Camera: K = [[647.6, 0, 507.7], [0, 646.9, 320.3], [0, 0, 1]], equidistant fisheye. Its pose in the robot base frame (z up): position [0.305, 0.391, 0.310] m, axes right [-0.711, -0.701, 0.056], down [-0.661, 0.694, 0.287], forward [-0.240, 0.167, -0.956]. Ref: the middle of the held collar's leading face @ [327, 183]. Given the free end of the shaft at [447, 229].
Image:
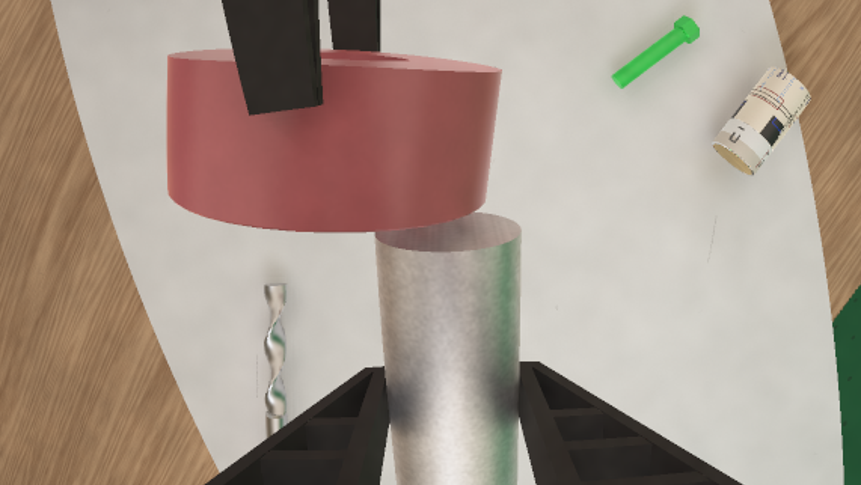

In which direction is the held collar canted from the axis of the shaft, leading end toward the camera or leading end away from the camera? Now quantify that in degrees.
Away, 2°
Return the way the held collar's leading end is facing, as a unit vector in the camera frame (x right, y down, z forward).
[-0.13, 0.90, 0.42]
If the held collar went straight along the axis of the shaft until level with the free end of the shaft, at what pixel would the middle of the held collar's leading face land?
[330, 222]
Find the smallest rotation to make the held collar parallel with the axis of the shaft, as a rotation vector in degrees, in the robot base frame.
[0, 1, 7]
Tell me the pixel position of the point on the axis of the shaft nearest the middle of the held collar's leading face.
[446, 188]
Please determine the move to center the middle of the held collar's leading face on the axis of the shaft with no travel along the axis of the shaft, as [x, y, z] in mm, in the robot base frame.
[-12.4, -11.3, 5.1]
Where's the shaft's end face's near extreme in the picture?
[456, 251]
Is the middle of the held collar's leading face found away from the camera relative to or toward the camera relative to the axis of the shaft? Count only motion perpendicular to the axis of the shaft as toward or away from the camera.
Away
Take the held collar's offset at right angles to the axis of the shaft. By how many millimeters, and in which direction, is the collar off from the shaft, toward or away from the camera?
7.4 mm away from the camera
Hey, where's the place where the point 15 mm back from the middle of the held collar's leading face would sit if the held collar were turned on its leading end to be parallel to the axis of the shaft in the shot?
[321, 75]
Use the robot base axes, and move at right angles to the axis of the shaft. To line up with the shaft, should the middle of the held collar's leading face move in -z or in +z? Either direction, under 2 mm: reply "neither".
+z
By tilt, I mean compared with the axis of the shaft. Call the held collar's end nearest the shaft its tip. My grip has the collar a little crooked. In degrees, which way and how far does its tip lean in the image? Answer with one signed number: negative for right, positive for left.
7°
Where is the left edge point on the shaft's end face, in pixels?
[374, 233]
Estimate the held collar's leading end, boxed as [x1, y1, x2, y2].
[167, 153, 485, 233]
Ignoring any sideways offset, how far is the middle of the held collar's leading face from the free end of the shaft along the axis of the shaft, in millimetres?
5.5 mm
